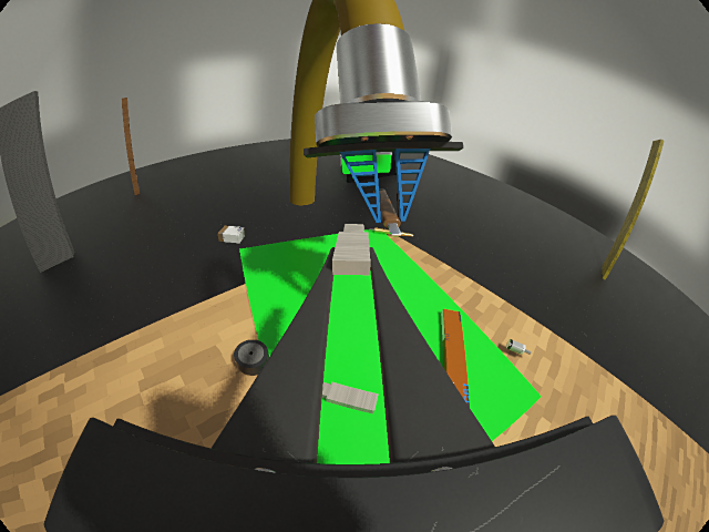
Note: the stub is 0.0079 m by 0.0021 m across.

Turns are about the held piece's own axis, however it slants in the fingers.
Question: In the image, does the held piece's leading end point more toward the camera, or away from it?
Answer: Away
